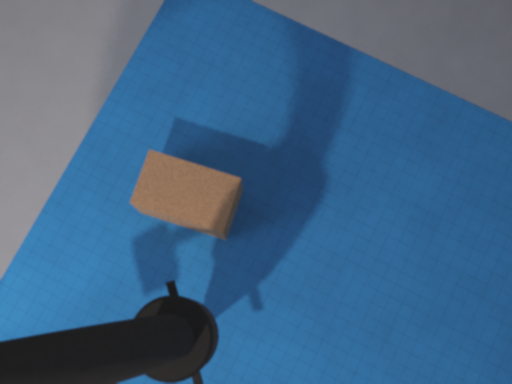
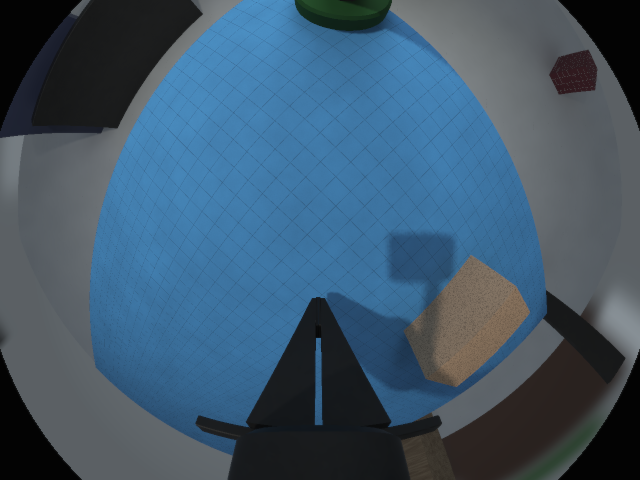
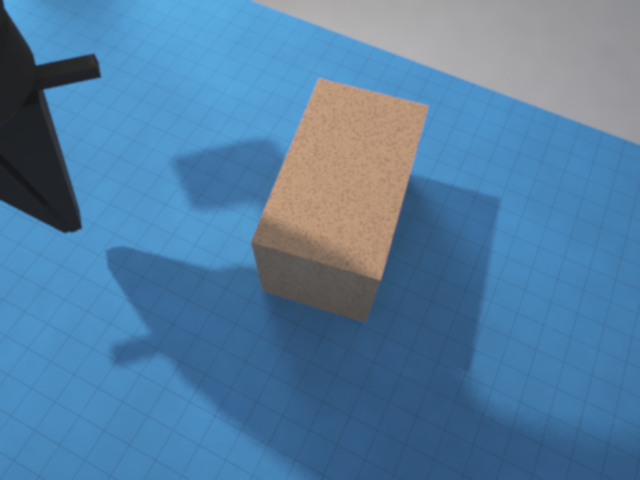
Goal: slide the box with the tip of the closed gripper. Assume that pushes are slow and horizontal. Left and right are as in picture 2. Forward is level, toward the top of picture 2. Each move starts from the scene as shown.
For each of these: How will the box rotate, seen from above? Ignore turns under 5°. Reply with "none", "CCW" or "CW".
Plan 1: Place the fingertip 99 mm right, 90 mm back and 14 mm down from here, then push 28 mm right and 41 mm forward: CW
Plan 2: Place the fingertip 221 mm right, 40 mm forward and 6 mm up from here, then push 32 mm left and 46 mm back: none
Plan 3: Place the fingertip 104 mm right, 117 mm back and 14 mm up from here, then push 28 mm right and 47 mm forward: none
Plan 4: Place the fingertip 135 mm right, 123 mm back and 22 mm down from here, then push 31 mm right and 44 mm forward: CCW
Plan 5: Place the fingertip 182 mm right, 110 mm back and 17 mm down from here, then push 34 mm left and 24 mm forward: CW
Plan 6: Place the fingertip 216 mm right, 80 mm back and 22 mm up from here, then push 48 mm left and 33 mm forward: none
